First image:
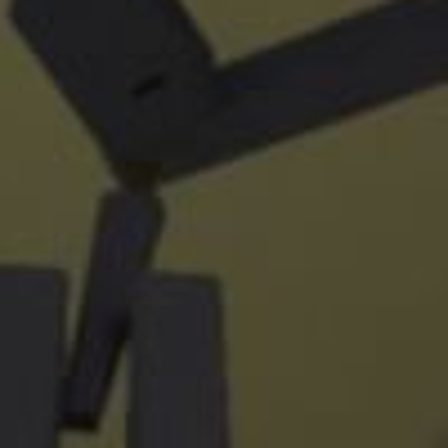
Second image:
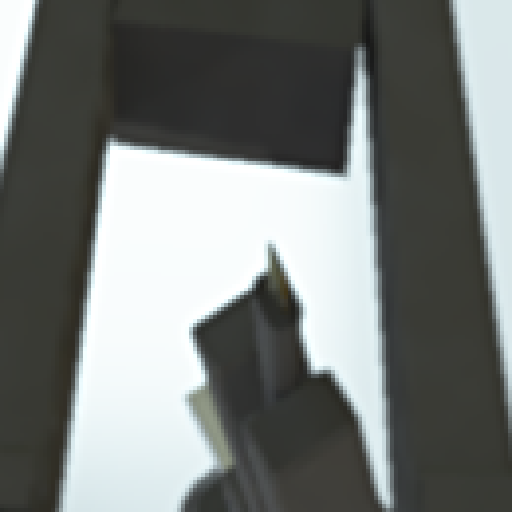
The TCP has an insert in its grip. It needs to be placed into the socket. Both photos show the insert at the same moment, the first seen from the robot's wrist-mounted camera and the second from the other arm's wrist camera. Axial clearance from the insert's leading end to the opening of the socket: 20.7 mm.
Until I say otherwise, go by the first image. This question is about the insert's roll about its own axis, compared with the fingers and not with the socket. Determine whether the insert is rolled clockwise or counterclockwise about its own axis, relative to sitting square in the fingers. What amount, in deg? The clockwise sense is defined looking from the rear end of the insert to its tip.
Unclear from this view: somewhere between 17° clockwise and 11° counterclockwise. I'd look again from closer, or from another side.
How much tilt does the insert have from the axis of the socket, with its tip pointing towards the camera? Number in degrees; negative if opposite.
8
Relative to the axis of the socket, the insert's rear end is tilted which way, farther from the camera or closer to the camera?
farther
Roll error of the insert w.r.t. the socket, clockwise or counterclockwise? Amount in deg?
Hard to tell from this view: somewhere between 42° clockwise and 14° clockwise. I'd look again from closer, or from another side.
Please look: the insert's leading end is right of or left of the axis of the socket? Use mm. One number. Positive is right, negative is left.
-0.1
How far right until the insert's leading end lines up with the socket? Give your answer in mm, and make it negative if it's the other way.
0.1
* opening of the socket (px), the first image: (148, 87)
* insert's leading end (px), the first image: (144, 161)
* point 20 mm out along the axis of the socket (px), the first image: (145, 159)
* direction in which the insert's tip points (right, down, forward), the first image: [0.18, -0.43, 0.88]
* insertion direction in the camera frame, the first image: [0.06, -0.31, 0.95]
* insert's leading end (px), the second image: (276, 256)
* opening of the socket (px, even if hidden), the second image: (287, 123)
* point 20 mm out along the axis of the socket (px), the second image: (277, 252)
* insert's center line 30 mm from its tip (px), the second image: (279, 381)
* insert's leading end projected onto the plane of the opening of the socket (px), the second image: (286, 122)
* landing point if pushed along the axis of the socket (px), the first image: (147, 86)
